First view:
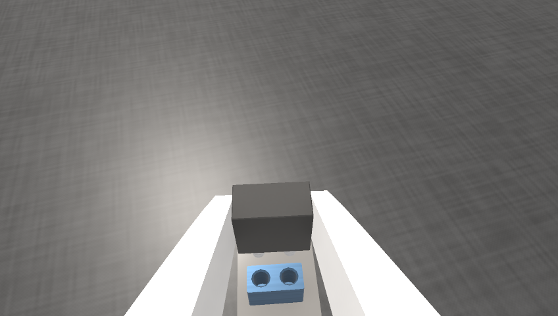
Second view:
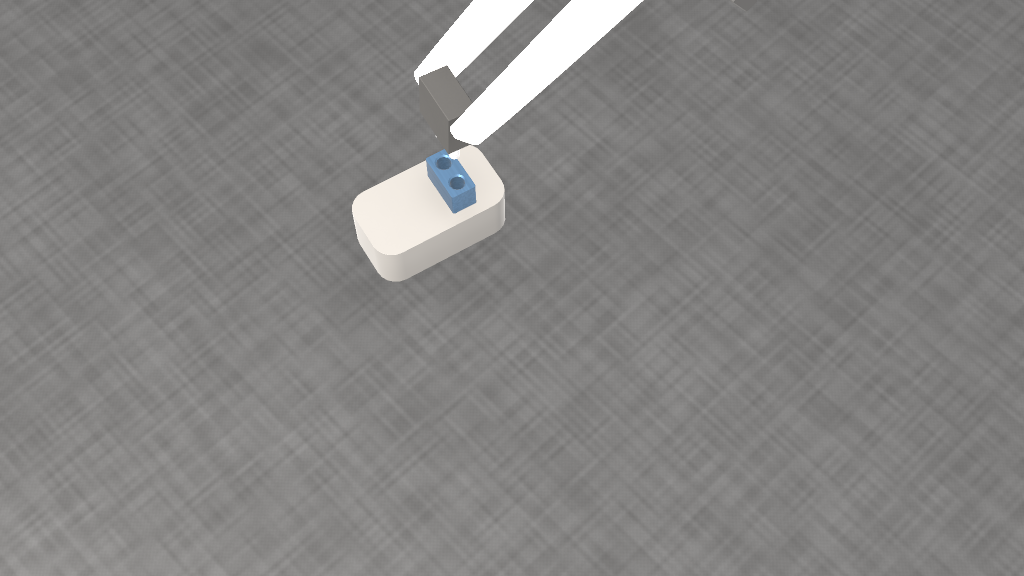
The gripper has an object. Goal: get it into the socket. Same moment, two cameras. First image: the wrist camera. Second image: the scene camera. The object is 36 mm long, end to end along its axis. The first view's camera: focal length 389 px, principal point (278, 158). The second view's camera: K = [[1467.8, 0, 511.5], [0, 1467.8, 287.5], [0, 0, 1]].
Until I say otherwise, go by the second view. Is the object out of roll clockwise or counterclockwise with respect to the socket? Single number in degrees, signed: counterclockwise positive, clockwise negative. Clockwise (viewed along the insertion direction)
-1
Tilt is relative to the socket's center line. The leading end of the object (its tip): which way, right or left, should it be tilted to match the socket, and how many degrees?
Right, 3°
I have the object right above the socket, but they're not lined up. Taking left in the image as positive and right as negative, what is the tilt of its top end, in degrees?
-3°
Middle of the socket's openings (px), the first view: (274, 277)
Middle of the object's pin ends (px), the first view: (274, 251)
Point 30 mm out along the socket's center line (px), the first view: (273, 240)
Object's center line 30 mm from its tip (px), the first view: (272, 210)
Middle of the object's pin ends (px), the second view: (447, 144)
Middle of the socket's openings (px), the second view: (450, 172)
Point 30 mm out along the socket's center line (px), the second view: (447, 133)
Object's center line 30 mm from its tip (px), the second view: (447, 101)
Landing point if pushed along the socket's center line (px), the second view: (449, 172)
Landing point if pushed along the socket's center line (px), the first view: (275, 276)
